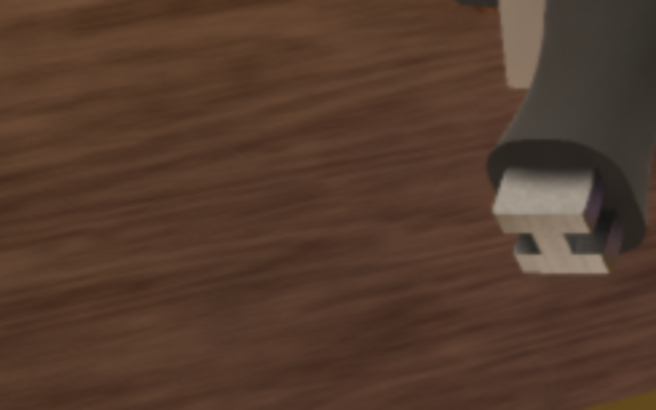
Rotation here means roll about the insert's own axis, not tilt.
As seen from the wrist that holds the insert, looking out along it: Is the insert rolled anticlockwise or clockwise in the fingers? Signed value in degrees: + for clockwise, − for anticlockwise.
8.3
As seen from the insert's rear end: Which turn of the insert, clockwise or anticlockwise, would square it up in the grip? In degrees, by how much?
anticlockwise, 8.3 degrees
